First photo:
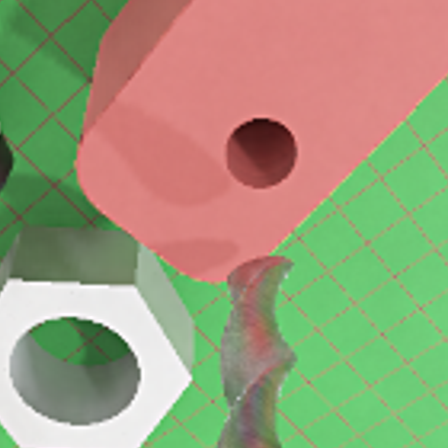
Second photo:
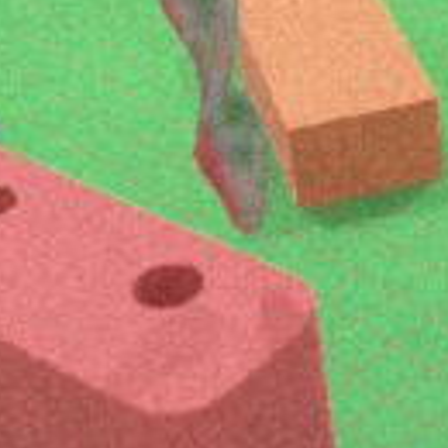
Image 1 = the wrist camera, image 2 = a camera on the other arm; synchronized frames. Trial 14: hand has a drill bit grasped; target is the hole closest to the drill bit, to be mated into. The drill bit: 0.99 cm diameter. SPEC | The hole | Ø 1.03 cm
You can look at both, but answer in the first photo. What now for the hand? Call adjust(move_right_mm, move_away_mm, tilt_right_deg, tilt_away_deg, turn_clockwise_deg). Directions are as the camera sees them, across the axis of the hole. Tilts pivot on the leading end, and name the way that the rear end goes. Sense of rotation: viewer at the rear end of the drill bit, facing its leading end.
adjust(1.2, -12.1, 2, 2, 0)
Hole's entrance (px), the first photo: (261, 154)
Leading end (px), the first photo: (260, 272)
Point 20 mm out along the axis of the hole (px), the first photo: (266, 222)
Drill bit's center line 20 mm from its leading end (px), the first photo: (258, 348)
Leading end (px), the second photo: (243, 214)
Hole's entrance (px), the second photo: (167, 285)
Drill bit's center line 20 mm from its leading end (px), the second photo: (218, 95)
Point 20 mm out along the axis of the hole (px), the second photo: (144, 170)
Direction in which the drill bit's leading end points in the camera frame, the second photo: [0.06, 0.77, 0.63]
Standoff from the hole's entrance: 1.13 cm
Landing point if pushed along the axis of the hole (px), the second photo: (254, 277)
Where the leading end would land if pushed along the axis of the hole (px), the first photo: (257, 233)
